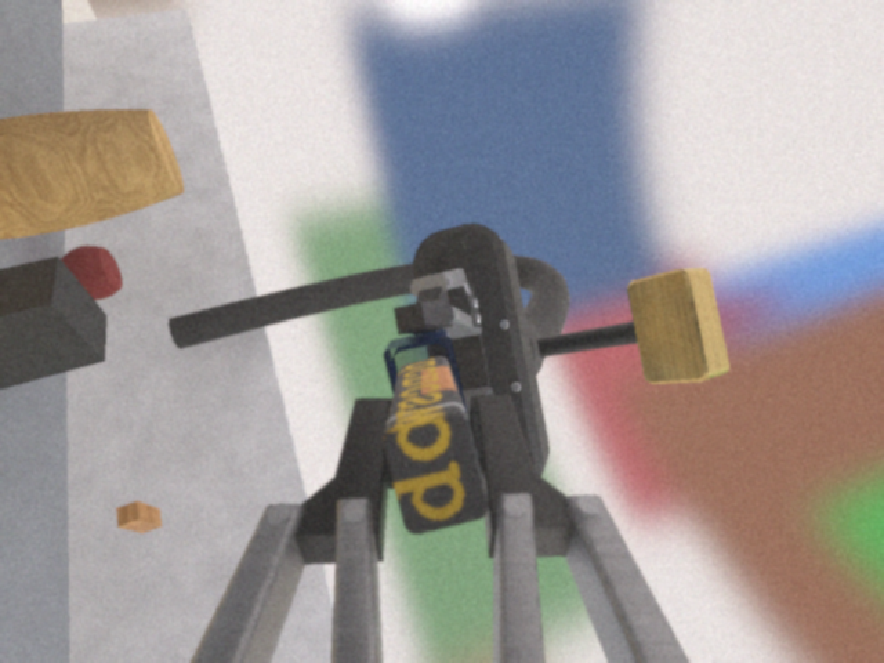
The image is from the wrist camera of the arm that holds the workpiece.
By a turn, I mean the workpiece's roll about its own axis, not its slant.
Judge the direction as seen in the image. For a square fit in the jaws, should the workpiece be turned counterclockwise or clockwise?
clockwise
